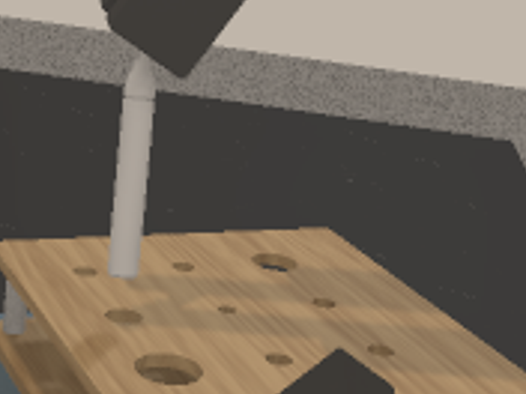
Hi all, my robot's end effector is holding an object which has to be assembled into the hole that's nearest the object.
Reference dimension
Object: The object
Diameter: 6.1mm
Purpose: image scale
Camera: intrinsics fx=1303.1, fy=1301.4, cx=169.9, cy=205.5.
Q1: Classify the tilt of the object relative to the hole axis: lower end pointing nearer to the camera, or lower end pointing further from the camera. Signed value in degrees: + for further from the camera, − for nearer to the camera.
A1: -15

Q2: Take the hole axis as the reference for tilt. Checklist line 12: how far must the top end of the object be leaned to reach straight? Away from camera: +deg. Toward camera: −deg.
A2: -15°

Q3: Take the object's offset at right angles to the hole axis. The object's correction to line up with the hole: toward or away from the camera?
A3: Away

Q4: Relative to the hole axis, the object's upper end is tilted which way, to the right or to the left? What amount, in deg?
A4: left, 1°

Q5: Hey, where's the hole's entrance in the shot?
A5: (123, 316)

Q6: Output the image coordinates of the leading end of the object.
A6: (122, 276)

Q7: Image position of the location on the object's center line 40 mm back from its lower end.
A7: (141, 72)

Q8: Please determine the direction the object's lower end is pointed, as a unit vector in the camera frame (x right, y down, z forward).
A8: [-0.09, 0.99, 0.07]

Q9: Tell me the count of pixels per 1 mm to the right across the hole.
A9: 5.0

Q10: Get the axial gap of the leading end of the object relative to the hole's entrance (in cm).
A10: 0.97 cm

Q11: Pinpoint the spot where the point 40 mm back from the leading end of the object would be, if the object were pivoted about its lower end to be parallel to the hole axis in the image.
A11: (144, 78)

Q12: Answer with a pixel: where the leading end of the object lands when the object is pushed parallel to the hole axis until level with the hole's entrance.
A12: (117, 321)

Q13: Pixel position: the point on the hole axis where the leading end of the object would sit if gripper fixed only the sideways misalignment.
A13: (129, 271)
